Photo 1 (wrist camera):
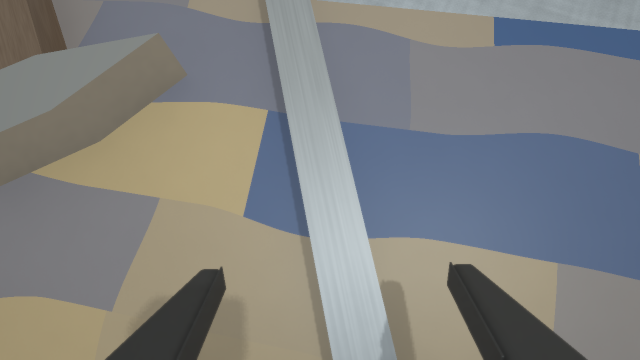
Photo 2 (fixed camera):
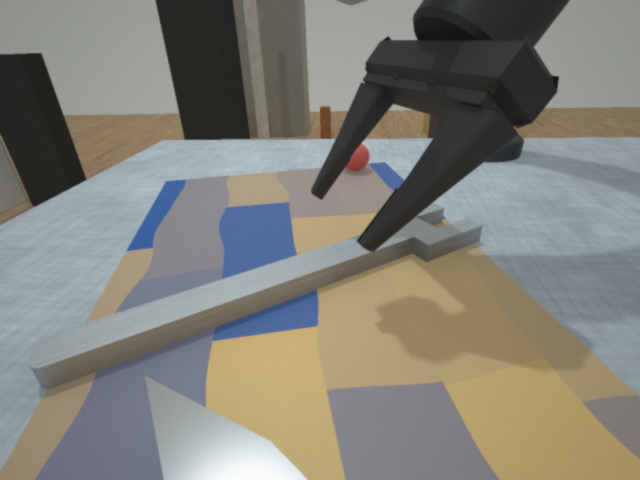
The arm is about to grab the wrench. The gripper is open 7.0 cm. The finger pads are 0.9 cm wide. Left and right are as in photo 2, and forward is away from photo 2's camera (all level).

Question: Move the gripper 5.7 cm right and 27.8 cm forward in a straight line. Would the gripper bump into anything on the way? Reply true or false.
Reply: false
